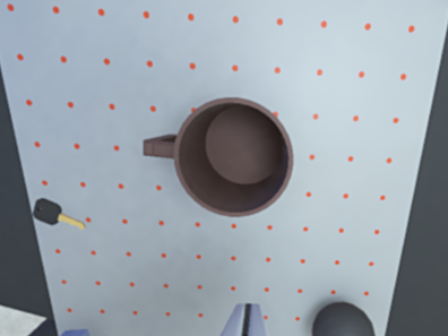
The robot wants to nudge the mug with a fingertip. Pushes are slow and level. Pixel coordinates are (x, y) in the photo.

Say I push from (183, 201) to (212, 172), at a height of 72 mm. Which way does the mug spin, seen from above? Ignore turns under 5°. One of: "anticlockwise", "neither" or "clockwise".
neither
